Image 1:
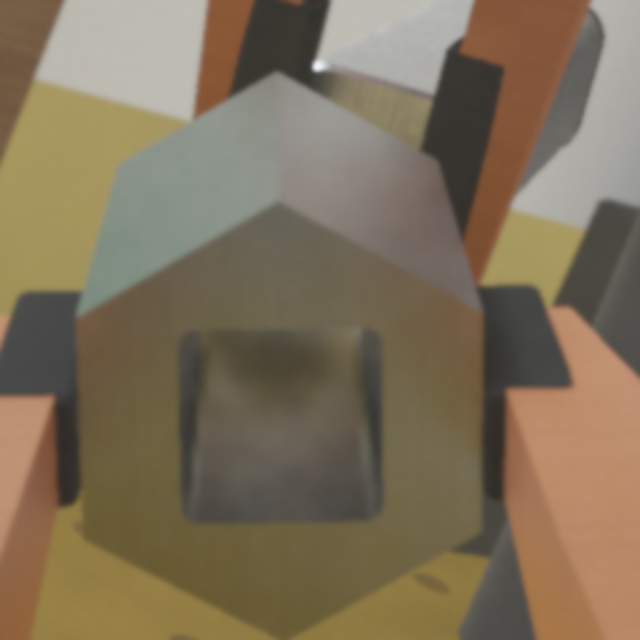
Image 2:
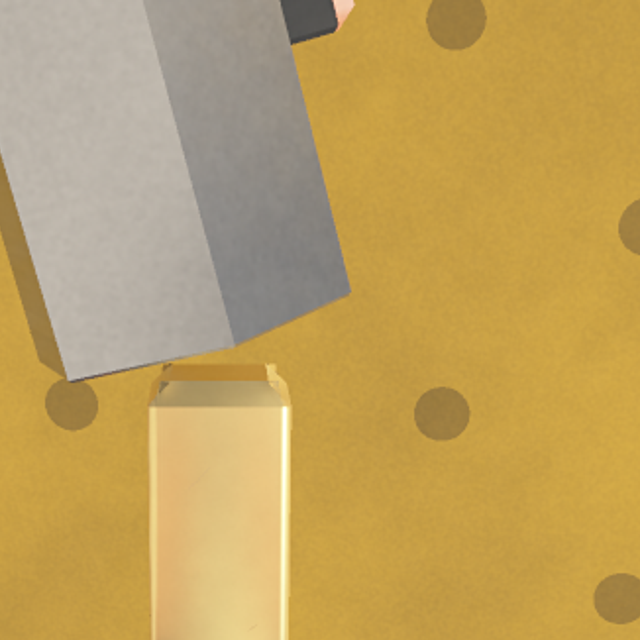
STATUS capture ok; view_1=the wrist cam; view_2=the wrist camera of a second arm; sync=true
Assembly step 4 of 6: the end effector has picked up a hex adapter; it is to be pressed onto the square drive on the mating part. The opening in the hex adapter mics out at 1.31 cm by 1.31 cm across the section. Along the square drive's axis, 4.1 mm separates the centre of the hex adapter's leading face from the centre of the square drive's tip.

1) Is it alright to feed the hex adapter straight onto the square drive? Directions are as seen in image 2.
Not yet. Tilt the hex adapter's tail end 15° right, pivoting on its leading end. Twist it 15° clockwise, as seen from its tail end. Shift the hex adapter 2 mm right and 2 mm away from the camera. Then slide it straight on.
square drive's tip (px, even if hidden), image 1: (258, 256)
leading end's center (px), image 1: (279, 251)
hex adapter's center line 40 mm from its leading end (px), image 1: (280, 401)
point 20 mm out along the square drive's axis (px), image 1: (189, 306)
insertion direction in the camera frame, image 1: [0.21, -0.18, 0.96]
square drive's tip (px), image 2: (219, 372)
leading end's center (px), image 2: (191, 330)
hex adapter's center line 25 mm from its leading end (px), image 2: (114, 47)
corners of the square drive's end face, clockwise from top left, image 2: (162, 362), (275, 362), (278, 382), (159, 382)
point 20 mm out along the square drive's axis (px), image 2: (219, 145)
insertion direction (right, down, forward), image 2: [0.00, 0.96, 0.29]
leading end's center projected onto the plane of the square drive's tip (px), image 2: (192, 376)
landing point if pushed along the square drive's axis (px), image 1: (291, 241)

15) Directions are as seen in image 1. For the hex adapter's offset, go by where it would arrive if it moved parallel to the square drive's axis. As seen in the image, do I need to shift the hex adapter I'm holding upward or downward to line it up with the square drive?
downward

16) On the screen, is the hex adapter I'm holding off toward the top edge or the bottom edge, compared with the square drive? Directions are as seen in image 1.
top
